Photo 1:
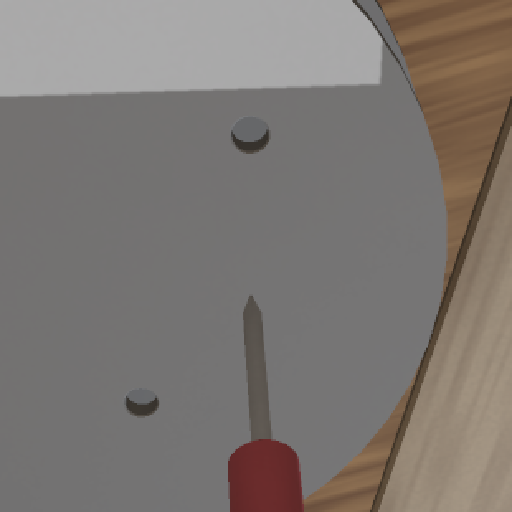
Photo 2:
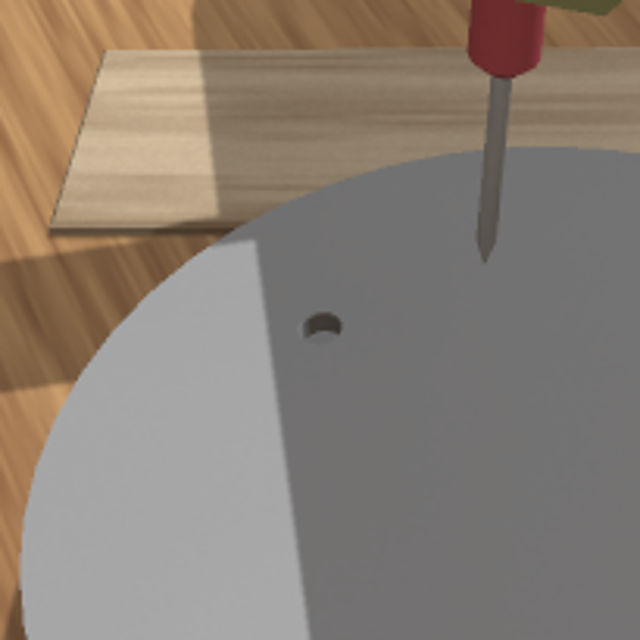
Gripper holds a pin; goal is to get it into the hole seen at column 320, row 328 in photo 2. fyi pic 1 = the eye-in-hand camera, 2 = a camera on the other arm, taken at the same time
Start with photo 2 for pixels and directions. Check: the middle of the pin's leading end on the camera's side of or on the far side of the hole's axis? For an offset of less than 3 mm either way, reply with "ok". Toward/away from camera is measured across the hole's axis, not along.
ok

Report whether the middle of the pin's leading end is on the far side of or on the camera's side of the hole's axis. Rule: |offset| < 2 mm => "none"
none

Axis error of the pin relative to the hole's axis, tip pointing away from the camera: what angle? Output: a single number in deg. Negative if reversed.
-1

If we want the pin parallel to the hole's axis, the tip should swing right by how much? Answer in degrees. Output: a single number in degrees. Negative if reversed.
8

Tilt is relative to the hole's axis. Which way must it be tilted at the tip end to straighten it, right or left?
right
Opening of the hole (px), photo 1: [249, 134]
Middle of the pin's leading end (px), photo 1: [250, 296]
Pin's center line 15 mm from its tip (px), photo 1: [258, 395]
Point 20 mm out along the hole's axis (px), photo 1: [256, 229]
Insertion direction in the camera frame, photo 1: [-0.07, -0.58, 0.81]
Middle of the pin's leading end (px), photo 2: [484, 263]
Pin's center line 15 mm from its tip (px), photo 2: [496, 134]
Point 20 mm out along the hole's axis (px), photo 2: [297, 163]
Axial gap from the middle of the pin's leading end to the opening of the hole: 5.1 mm
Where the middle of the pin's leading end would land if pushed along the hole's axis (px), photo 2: [488, 304]
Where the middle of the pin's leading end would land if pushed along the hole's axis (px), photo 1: [249, 271]
